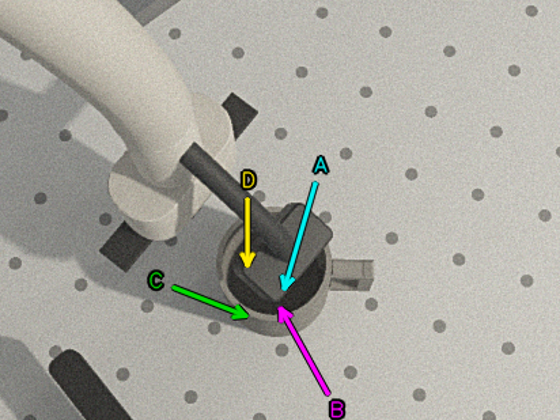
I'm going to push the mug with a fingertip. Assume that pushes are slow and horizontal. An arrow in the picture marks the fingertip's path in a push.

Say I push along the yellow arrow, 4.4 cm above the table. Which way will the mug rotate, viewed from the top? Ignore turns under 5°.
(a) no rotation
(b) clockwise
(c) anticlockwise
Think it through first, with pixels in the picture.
The push goes from (247, 199) to (247, 265).
In the picture, it goes mostly down.
The center of mass is at (284, 276).
The push's line passes left of the center of mass.
Pushing down, left of the center of mass, turns it counterclockwise.
Answer: c
